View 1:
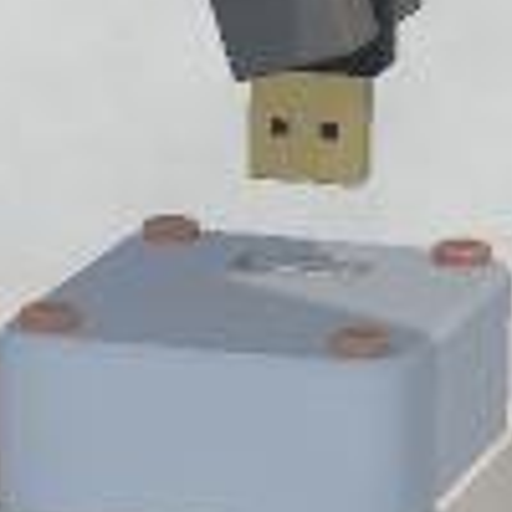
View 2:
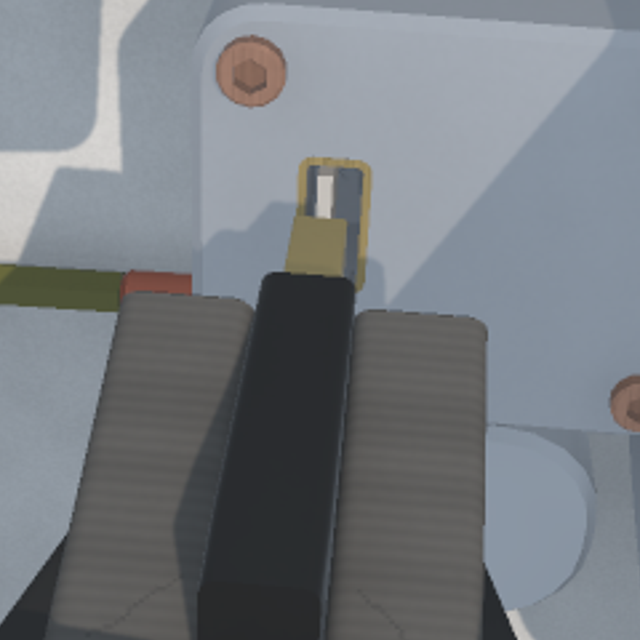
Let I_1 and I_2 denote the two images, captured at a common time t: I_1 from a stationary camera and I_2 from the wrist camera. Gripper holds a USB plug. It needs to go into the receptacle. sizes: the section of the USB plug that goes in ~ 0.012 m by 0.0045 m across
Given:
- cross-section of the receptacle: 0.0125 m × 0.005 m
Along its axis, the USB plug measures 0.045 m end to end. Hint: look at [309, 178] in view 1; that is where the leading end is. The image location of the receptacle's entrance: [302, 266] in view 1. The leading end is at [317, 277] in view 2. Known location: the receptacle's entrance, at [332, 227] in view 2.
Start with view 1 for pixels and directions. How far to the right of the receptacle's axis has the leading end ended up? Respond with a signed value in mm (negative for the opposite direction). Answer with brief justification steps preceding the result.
Leading end at [309, 178], receptacle at [302, 266]
Gap along the axis ≈ 9.4 mm
Pushed straight in, it lands at [307, 265]
Its miss has a component of 5.8 px to the right
Scale that way ≈ 9.72 px/mm
Offset = 5.8 / 9.72 = 0.6 mm
Answer: 0.6
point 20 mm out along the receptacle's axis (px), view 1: [306, 79]
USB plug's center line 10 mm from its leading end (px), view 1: [311, 84]
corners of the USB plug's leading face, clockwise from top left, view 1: [247, 178], [260, 169], [371, 178], [360, 187]
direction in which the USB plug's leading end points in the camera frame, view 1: [-0.06, 0.98, 0.19]
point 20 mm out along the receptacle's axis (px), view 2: [314, 353]
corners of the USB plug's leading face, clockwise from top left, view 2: [293, 213], [347, 218], [340, 336], [289, 332]
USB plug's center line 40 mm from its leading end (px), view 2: [265, 623]
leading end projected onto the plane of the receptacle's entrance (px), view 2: [326, 222]
